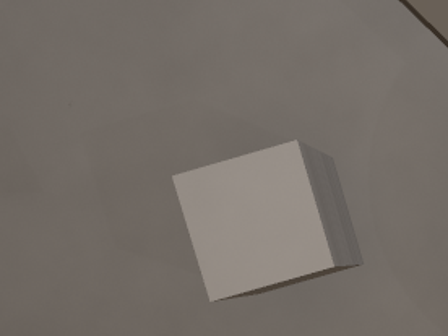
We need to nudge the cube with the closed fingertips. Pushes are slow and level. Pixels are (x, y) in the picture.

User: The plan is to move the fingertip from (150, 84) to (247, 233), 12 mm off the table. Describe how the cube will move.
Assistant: It slides, and turns counterclockwise by about 40° (seen from above).

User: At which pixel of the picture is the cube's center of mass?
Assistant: (276, 224)

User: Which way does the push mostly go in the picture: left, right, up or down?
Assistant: down
